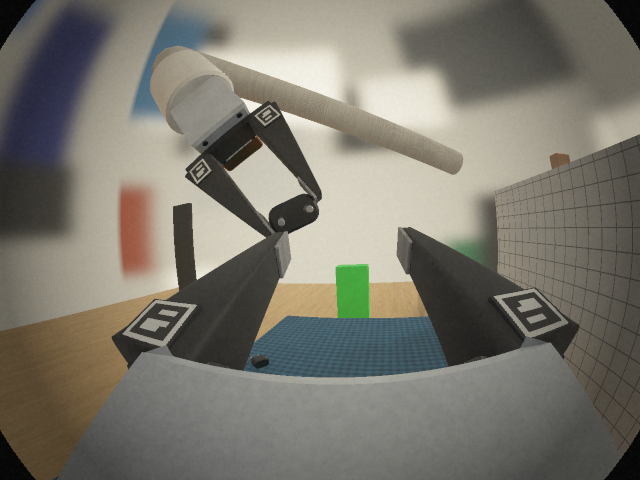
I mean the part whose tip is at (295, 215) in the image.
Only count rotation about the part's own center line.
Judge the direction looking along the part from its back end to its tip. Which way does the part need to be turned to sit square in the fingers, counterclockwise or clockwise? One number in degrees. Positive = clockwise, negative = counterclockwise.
14.7
